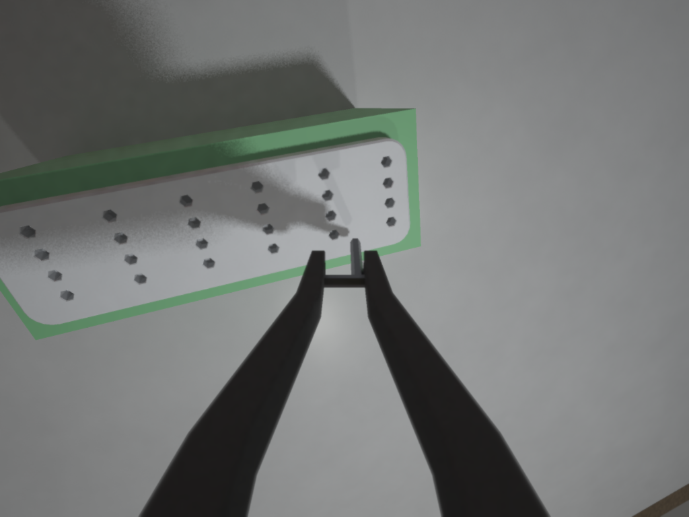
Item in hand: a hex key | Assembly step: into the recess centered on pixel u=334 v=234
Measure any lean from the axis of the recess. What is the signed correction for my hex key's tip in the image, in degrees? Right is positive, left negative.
-14°
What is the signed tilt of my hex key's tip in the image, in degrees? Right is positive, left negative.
14°
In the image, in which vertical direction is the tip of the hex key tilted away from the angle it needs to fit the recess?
Up
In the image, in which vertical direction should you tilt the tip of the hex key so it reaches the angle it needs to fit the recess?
Down
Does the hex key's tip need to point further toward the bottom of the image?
Yes
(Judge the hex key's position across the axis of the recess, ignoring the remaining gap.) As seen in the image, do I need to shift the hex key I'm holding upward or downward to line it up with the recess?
upward
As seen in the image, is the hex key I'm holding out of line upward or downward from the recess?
downward
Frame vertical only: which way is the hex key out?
Toward the bottom
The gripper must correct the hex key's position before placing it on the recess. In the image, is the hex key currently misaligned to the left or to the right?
To the right
